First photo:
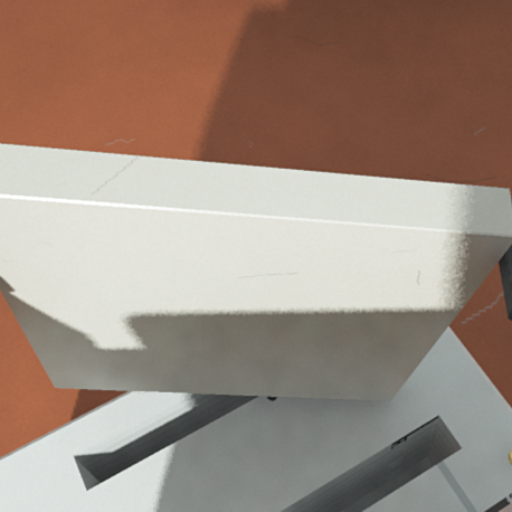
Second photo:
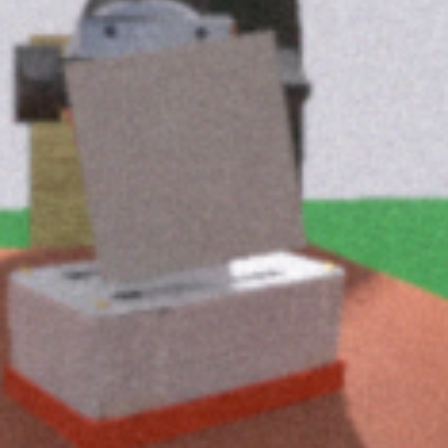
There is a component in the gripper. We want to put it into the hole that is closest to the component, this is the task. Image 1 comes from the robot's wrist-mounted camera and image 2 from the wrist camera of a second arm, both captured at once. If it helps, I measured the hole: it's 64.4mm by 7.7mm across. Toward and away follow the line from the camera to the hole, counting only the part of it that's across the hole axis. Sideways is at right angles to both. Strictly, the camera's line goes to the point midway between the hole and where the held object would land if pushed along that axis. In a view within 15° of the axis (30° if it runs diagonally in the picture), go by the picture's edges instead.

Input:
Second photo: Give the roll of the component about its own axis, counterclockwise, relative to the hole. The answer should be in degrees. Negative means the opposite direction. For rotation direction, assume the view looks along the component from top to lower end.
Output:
-30
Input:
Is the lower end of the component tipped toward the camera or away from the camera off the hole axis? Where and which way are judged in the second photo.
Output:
toward
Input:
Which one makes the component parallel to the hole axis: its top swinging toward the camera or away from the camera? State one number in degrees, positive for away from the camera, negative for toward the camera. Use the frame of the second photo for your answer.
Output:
-3
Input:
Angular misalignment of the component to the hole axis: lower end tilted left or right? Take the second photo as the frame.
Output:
right
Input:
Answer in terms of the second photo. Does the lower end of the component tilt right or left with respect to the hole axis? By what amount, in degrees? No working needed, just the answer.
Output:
11 degrees right
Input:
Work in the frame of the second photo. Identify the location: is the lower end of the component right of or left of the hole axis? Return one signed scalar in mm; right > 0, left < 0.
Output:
0
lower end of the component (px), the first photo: (230, 377)
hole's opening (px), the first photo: (234, 389)
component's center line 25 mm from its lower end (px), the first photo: (235, 328)
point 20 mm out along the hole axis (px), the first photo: (219, 345)
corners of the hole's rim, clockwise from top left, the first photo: (73, 455), (360, 302), (379, 329), (86, 491)
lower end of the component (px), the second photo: (204, 265)
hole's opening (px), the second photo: (203, 284)
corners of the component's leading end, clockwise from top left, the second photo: (101, 281), (301, 246), (307, 248), (101, 285)
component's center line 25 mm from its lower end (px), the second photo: (191, 184)
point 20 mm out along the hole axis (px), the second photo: (205, 219)
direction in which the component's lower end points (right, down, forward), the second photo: [0.17, 0.98, 0.12]
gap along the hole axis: 6 mm
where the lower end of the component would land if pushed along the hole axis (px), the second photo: (203, 284)
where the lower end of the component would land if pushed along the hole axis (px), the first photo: (234, 389)
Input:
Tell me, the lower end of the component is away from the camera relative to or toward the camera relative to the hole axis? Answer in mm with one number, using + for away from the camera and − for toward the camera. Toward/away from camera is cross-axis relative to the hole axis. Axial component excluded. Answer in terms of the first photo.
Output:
0
